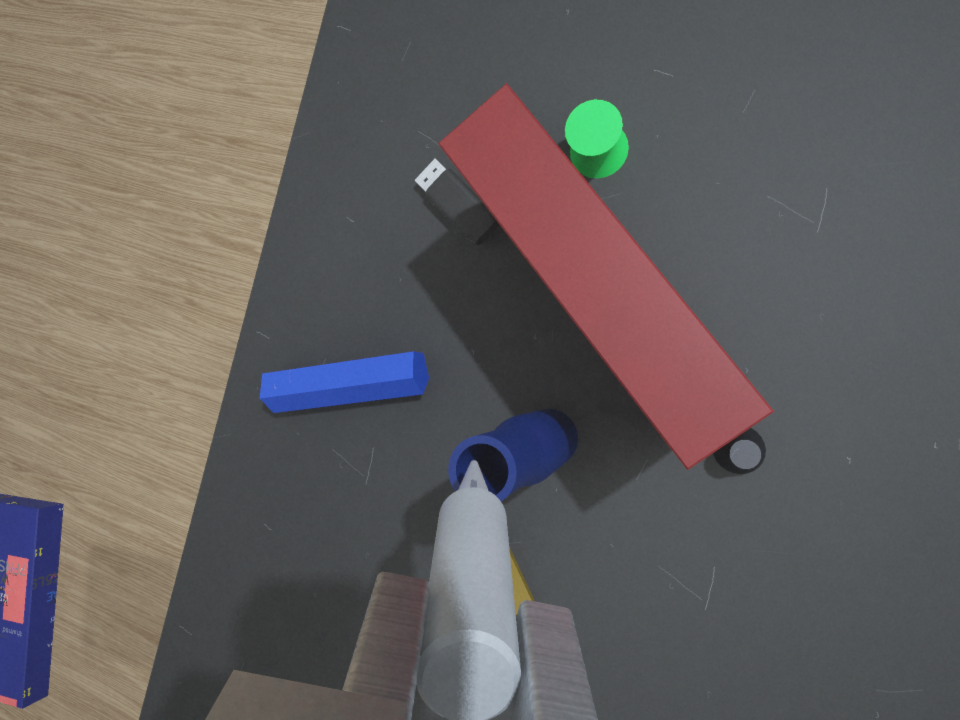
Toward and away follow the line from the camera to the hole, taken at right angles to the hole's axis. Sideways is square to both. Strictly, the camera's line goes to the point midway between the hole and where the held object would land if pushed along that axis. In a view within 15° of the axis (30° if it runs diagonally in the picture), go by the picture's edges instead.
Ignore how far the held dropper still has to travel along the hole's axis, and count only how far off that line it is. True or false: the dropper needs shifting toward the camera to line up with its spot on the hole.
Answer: False

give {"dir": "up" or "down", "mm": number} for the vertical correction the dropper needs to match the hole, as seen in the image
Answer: {"dir": "down", "mm": 2.5}

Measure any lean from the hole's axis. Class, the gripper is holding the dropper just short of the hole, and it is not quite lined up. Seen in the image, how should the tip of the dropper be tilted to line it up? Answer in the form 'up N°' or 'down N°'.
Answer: down 19°

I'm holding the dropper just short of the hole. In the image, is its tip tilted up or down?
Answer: Up

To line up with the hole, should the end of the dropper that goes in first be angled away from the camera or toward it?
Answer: toward

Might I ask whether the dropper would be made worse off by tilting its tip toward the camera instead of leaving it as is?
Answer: No
